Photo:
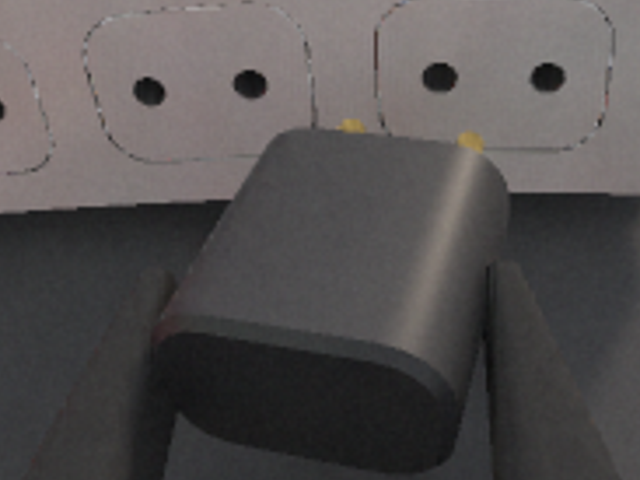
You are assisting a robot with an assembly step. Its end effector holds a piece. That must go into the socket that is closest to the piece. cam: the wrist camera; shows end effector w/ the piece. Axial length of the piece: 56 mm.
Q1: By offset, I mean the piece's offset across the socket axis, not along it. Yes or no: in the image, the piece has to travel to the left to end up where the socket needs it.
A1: No

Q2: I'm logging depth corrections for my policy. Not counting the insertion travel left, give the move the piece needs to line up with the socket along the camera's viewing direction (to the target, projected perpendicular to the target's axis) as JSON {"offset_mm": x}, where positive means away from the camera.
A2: {"offset_mm": 1.4}

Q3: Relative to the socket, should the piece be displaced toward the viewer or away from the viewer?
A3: Away from the viewer

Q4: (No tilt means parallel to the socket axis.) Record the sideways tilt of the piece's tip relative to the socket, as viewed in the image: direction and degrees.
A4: Right, 13°

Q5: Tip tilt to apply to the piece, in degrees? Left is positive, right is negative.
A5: +13°

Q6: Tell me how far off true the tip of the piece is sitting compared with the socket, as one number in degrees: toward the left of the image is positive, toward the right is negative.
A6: -13°

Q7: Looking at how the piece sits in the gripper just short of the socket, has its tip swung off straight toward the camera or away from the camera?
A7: Its tip has swung 4° away from the camera.
